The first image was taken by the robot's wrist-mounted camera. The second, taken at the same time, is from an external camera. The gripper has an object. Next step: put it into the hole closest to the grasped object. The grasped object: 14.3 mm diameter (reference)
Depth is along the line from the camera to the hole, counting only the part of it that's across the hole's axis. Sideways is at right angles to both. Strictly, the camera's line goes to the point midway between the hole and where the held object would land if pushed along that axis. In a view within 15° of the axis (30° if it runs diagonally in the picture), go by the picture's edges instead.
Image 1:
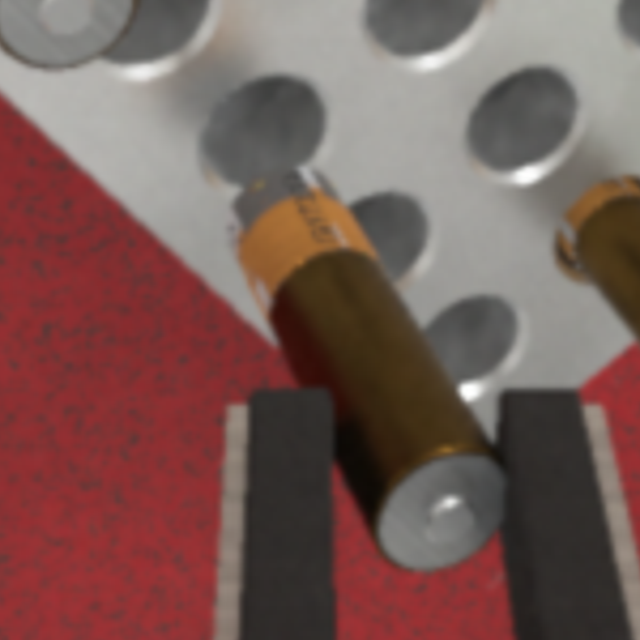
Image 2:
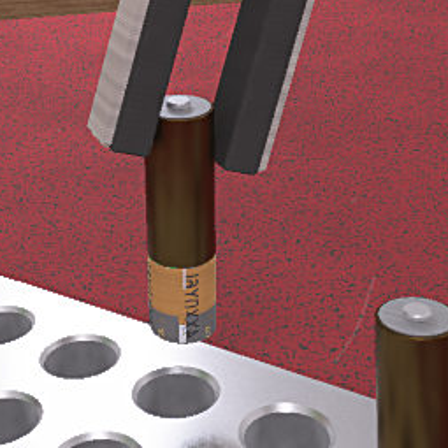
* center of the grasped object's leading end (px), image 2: (182,325)
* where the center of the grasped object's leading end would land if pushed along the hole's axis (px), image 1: (245,150)
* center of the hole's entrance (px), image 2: (175,391)
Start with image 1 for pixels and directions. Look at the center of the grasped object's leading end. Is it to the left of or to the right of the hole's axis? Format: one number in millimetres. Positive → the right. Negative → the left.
-3
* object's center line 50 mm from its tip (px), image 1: (445,513)
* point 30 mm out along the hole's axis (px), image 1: (353,285)
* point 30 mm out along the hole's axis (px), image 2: (166,263)
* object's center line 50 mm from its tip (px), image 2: (178,106)
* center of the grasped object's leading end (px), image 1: (281,215)
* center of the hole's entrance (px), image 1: (268,138)
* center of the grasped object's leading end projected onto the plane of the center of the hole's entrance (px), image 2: (186,384)
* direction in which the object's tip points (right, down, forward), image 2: [0.03, 0.96, 0.28]
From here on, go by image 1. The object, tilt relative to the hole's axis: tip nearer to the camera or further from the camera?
further
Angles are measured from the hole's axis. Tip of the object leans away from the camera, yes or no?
Yes
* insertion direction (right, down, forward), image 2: [0.07, 0.97, 0.23]
